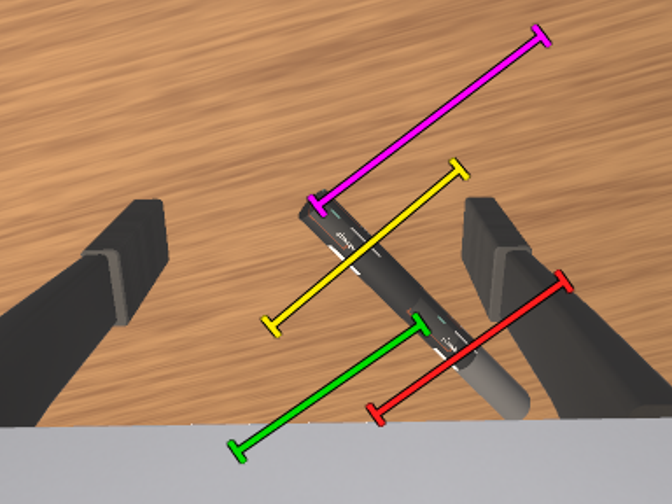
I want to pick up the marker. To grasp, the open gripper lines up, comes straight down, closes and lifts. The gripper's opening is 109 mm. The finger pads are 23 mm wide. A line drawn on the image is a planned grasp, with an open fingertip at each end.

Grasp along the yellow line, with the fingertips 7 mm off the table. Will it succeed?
Yes.
